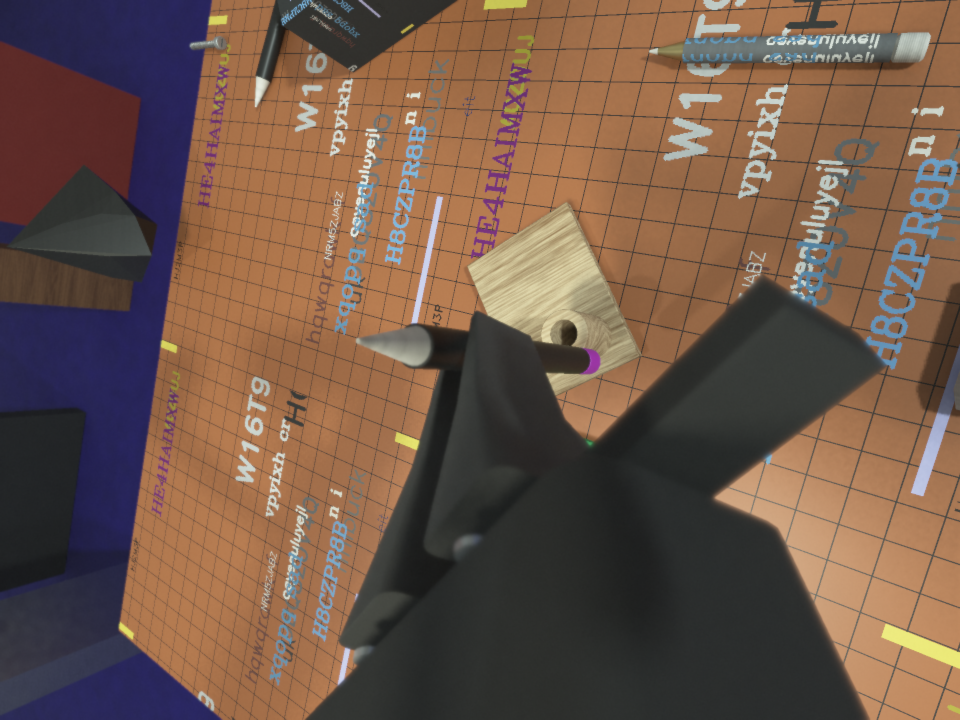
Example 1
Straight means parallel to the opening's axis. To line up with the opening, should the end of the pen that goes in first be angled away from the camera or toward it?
away
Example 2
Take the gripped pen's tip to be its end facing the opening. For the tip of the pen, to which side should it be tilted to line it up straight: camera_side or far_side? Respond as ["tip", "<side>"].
["tip", "far_side"]
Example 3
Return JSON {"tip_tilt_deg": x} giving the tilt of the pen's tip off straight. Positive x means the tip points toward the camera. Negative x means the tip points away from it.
{"tip_tilt_deg": 2}
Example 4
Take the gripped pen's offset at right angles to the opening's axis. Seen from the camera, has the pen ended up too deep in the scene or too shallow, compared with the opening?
Too shallow
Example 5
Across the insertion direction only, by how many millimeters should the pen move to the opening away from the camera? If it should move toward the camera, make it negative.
+11.2 mm
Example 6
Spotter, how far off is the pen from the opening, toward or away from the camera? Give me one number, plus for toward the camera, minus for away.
+11.2 mm
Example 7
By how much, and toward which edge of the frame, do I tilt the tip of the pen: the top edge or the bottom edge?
2° toward the top edge
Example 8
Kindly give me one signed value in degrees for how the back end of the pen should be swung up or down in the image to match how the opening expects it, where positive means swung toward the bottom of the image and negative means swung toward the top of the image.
+2°
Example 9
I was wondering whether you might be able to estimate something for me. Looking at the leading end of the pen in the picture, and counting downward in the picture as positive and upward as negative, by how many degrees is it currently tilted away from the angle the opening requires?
+2°
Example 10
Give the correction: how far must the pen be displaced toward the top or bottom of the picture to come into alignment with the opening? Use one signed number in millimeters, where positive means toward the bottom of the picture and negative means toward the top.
-9.6 mm
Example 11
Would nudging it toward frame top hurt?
No
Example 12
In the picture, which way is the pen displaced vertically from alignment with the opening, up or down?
Down
